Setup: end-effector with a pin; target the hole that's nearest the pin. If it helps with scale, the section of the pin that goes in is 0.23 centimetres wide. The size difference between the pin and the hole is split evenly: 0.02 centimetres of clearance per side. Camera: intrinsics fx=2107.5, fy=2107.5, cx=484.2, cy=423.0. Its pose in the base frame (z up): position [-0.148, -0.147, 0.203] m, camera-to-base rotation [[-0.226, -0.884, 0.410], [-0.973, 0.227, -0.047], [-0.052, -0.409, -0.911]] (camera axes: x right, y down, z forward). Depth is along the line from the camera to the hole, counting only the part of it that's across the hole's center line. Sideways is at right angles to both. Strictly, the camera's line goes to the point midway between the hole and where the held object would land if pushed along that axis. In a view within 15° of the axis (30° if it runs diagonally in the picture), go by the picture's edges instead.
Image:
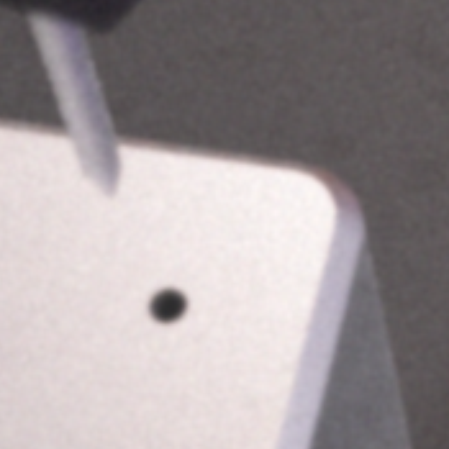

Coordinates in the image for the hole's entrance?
(168,305)
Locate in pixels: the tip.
(112,198)
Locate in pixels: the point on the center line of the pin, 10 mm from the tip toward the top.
(80,99)
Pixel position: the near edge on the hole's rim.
(174,322)
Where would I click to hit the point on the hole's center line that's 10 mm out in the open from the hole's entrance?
(138,233)
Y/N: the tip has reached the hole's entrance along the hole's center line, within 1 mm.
no
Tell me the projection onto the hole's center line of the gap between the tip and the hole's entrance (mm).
20.1
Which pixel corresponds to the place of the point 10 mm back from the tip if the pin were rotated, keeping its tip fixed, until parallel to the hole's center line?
(73,104)
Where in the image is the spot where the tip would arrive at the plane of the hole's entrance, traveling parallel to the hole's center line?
(176,349)
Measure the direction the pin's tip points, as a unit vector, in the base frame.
[-0.02, 0.04, -1.00]
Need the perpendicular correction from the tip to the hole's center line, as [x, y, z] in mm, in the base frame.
[3.4, 0.0, 0.0]
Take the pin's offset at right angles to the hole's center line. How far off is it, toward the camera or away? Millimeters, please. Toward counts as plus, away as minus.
+3.4 mm
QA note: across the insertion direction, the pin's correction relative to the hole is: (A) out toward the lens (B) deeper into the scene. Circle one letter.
B
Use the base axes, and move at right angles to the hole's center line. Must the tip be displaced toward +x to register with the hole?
yes
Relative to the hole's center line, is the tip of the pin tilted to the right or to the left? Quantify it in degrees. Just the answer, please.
2.5 deg left
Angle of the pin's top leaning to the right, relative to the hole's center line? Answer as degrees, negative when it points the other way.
+2.5
